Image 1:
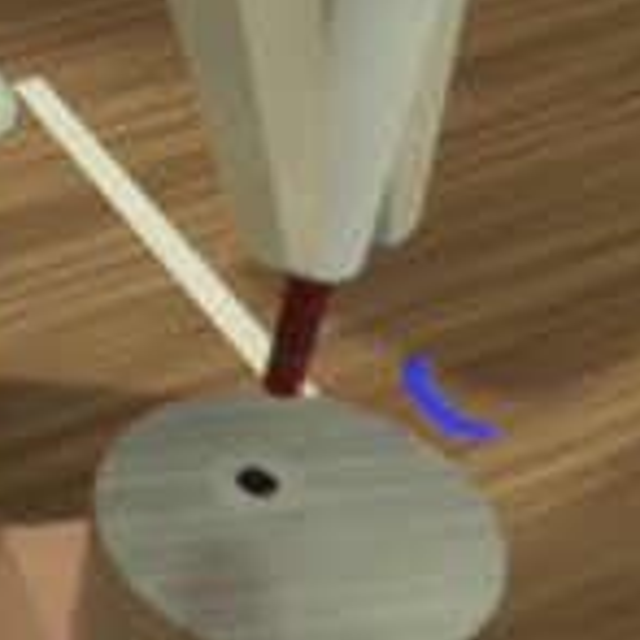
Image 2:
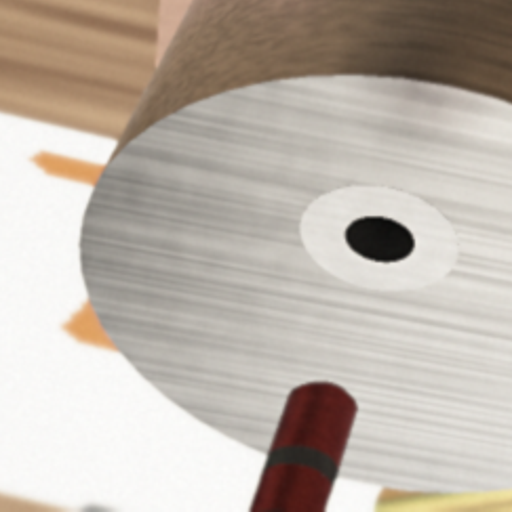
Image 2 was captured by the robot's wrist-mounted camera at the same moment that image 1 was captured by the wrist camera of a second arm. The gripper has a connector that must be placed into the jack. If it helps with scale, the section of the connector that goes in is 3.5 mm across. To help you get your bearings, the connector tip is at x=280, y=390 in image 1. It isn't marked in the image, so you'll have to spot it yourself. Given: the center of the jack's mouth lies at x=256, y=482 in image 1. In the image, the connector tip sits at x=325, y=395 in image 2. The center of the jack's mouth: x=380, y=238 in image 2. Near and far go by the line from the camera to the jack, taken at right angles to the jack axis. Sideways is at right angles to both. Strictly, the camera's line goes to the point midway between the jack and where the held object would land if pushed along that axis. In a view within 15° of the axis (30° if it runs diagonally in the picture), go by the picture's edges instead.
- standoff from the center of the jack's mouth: 1.05 cm
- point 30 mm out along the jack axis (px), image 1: x=334, y=194
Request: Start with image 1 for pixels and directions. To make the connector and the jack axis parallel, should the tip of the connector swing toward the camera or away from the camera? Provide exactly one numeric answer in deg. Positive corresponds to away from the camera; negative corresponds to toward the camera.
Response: 0
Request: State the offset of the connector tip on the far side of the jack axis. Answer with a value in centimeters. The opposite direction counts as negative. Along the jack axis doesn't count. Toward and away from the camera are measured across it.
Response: -0.01
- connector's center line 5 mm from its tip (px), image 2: x=296, y=481
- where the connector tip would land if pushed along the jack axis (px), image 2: x=377, y=238
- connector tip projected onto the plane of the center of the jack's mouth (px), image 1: x=255, y=482
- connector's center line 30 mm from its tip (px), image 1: x=366, y=73
